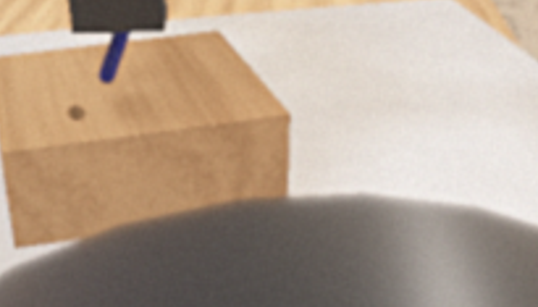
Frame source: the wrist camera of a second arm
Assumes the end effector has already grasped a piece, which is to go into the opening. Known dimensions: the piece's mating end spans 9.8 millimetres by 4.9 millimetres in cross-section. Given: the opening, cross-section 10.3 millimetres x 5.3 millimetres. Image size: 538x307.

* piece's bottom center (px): (106, 77)
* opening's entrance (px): (76, 112)
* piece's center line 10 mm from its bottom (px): (117, 45)
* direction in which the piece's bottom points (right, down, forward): [-0.30, 0.85, 0.44]
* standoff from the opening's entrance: 10 mm
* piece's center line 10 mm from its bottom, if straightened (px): (103, 43)
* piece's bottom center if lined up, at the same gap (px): (73, 80)
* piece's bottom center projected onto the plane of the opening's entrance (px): (108, 109)

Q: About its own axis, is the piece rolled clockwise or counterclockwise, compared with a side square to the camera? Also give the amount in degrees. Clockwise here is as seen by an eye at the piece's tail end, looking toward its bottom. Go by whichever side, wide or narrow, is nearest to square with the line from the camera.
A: Hard to tell from this view: somewhere between 25° clockwise and 10° counterclockwise. I'd look again from closer, or from another side.

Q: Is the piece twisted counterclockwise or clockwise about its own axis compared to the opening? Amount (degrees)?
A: Hard to tell from this view: probably between 30° clockwise and 5° counterclockwise. A closer look or another angle would help.

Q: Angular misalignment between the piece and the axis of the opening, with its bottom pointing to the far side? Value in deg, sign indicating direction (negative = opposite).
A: 4

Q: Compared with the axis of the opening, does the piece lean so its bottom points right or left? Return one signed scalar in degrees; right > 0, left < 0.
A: -21

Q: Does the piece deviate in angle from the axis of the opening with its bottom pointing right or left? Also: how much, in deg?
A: 21° left

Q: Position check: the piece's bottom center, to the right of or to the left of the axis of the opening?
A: right

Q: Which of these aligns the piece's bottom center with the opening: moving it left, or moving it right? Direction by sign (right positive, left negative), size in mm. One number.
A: -9
